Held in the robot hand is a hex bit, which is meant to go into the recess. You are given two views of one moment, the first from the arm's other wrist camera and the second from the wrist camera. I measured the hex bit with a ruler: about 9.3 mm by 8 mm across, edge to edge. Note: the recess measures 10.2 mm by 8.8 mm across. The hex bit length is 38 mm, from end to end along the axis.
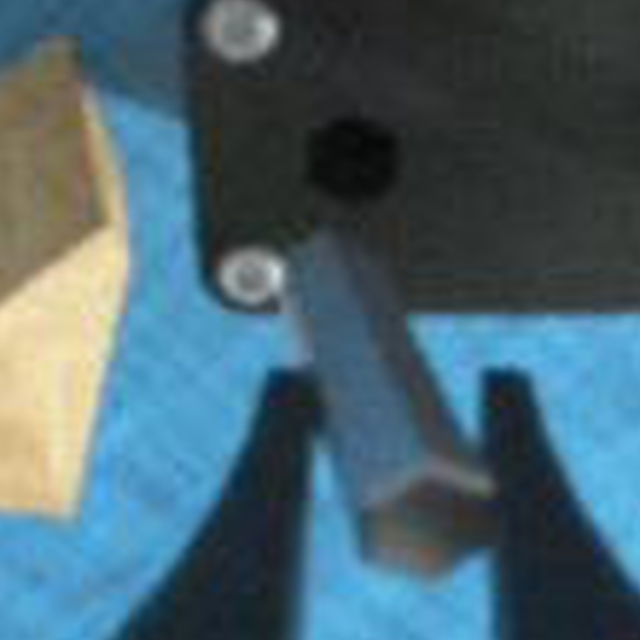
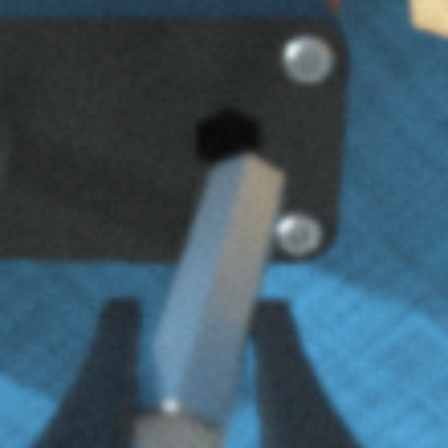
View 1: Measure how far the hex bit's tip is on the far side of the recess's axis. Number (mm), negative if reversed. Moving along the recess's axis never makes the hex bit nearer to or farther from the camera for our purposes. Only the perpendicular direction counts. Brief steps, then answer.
View 1: tip at [325, 278], recess at [352, 161]
View 2: tip at [248, 184], recess at [229, 141]
Let g be the gap along the axis, d the offset away from view 1's camera, and s the offset to the right in view 1
s ≈ -1.5 mm
In view 1 it looks 9.9 mm out along the axis: 0.45 g + 0.89 d + 0.01 s = 9.9
In view 2 it looks 5.1 mm out along the axis: 0.43 g - 0.89 d - 0.14 s = 5.1
Solving: g = 16.8 mm, d = 2.6 mm
So: 2.6
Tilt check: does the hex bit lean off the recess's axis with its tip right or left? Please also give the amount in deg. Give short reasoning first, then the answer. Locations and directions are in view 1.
Tip at [325, 278]
30 mm back along its center line: [400, 459]
If it were straight, that would be at [304, 517]
The difference has a component of 90.2 px right
At about 15.61 px/mm, that's 90.2 / 15.61 = 5.8 mm
Its tail end leans asin(5.8 / 30) = 11° that way, so its tip points left
So: 11 degrees left
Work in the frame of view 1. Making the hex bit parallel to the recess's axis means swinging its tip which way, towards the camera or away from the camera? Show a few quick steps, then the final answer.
Tip at [325, 278]
30 mm back along its center line: [400, 459]
If it were straight, that would be at [304, 517]
The difference has a component of 55.4 px towards the camera
At about 11.67 px/mm, that's 55.4 / 11.67 = 4.7 mm
Its tail end leans asin(4.7 / 30) = 9° that way, so its tip points away from the camera
So: towards
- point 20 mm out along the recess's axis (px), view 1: [344, 273]
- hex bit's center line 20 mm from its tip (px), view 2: [215, 301]
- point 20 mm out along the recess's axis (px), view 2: [234, 217]
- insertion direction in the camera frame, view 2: [-0.01, -0.34, 0.94]
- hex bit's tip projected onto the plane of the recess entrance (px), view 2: [242, 124]
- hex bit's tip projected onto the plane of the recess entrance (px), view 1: [333, 184]
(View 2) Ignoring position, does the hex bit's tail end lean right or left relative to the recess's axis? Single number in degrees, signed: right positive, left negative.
-13
